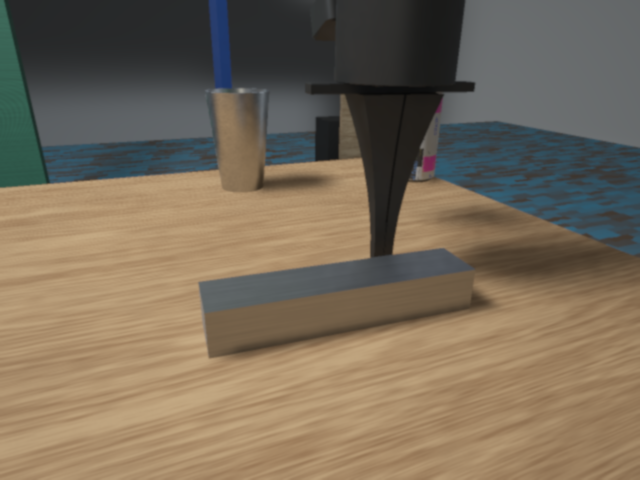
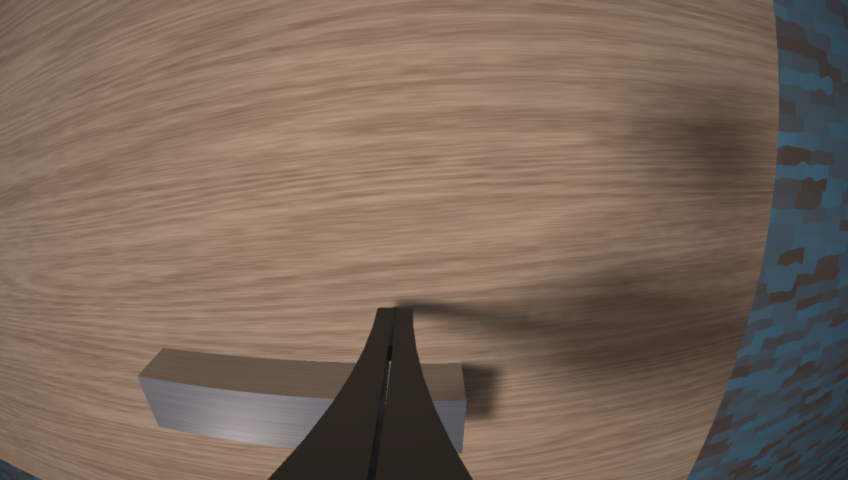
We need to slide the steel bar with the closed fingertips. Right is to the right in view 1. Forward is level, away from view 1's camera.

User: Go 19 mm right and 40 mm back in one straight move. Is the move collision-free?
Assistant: No.
